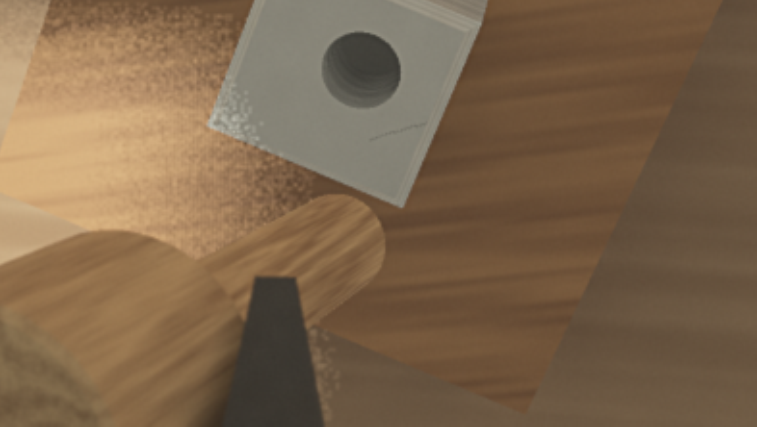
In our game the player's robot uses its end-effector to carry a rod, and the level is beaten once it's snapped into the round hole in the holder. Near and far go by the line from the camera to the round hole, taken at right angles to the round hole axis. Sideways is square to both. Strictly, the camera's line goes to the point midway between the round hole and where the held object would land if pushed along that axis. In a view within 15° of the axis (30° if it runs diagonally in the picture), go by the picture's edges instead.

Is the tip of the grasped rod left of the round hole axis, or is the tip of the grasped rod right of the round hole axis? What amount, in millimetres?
Right, 5.6 mm

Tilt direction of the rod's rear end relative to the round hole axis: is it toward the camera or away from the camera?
Toward

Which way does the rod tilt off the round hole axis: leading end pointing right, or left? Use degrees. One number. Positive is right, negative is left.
13

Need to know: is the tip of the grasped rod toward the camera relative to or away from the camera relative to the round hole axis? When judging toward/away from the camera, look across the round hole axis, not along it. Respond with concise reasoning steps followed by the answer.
Leading end at [341, 240], round hole at [361, 70]
Gap along the axis ≈ 41.3 mm
Pushed straight in, it lands at [397, 101]
Its miss has a component of 13.2 px away from the camera
Scale that way ≈ 7.72 px/mm
Offset = 13.2 / 7.72 = 1.7 mm
Answer: Away

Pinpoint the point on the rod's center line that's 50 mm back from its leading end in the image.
[76, 408]

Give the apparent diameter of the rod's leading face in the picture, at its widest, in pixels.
78 px

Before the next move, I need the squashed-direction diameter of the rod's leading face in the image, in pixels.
71 px

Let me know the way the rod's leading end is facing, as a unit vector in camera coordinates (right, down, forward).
[0.29, -0.02, 0.96]

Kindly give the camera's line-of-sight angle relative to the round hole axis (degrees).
20°

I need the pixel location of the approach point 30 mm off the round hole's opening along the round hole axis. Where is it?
[316, 158]

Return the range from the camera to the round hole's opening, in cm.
17.7 cm

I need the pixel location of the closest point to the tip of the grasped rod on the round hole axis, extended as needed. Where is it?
[294, 201]
